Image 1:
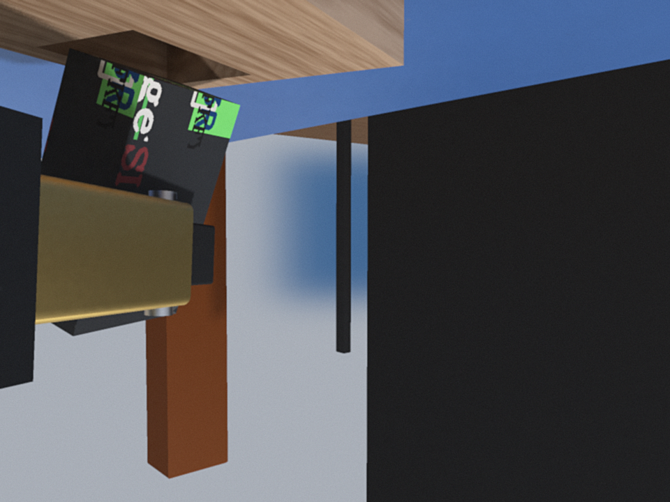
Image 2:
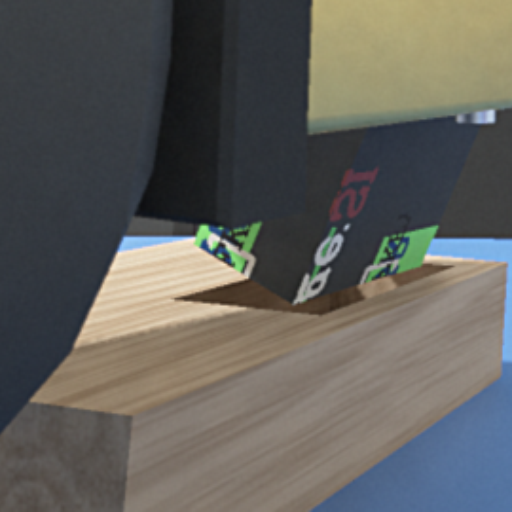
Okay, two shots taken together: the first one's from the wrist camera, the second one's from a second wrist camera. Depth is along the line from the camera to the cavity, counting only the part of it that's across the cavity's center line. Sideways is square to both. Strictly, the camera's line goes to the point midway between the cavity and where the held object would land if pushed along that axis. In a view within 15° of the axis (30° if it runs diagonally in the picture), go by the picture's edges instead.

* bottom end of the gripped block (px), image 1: [162, 78]
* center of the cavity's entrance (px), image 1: [152, 62]
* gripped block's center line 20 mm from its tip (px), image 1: [137, 166]
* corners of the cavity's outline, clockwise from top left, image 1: [35, 47], [132, 29], [251, 74], [167, 85]
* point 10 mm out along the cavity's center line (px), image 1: [153, 108]
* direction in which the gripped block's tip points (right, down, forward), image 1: [0.33, -0.92, -0.20]
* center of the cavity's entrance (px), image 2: [329, 280]
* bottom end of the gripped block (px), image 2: [317, 256]
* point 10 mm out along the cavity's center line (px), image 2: [333, 220]
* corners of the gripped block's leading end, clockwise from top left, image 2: [193, 244], [336, 218], [421, 266], [292, 304]
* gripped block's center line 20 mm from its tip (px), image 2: [363, 147]
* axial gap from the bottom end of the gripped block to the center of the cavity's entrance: 4 mm
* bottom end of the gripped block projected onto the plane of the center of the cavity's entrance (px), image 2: [315, 279]
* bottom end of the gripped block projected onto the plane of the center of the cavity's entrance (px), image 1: [161, 60]
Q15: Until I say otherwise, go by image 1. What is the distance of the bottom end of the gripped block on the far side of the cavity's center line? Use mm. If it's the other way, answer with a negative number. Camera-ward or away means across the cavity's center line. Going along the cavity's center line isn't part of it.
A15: -2
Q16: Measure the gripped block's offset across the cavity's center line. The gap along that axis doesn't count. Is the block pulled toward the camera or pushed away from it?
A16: pulled
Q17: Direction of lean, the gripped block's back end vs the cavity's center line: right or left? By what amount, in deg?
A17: left, 16°
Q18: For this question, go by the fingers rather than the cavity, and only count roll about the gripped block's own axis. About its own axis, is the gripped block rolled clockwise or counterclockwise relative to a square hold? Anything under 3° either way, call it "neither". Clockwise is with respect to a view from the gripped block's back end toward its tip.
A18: counterclockwise
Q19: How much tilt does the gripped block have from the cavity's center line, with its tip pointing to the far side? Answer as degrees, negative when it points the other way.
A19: -14
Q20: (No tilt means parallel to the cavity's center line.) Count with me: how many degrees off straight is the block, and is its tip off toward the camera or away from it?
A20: 14 degrees, toward the camera.
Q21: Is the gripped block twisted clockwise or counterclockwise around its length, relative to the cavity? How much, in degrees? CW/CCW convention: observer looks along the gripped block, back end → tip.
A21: clockwise, 2°
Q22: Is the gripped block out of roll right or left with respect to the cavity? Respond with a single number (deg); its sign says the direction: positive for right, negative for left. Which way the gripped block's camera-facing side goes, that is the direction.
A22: 2
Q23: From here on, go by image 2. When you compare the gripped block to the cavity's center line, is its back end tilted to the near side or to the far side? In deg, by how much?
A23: near side, 13°
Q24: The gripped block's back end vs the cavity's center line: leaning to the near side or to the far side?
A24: near side
